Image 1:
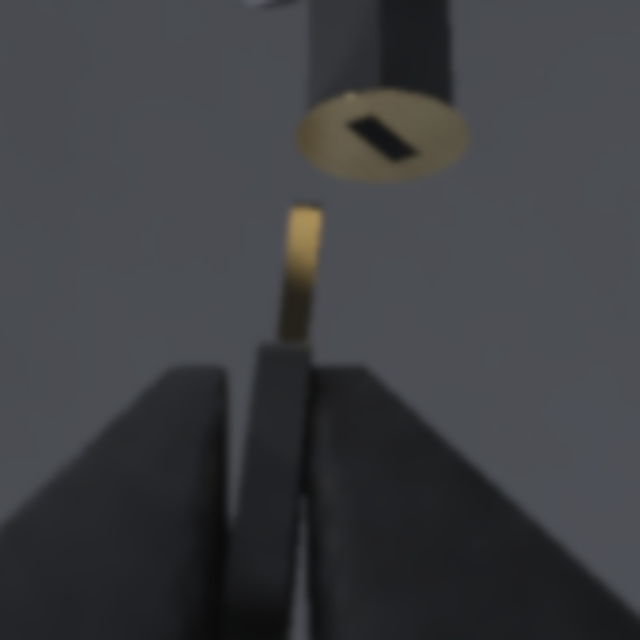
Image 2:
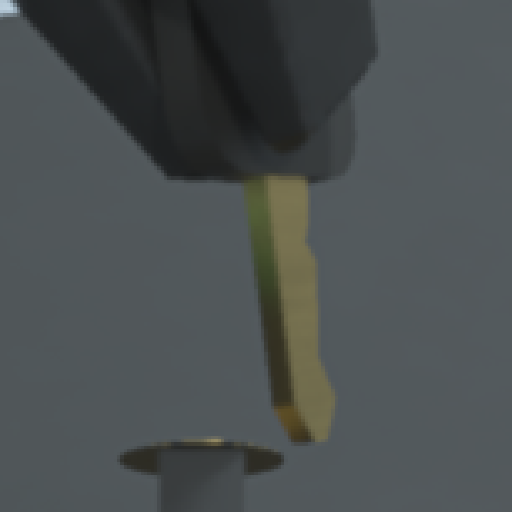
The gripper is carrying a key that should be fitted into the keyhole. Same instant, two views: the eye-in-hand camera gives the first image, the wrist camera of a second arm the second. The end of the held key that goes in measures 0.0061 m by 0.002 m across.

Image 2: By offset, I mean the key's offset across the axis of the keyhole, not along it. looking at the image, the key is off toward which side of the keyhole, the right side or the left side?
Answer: the right side

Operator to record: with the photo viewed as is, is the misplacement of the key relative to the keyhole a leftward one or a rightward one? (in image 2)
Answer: Rightward

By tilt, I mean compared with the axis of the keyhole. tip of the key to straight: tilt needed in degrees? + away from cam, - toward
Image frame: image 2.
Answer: -17.8°

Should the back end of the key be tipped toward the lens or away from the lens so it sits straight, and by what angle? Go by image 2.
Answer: Away from the lens, 17.8°

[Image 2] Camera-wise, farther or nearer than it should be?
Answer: Farther

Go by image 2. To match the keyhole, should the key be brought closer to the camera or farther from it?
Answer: Closer

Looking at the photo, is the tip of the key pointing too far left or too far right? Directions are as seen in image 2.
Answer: It's pointing too far right.

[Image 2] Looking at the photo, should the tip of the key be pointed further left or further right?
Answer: It should be pointed further left.
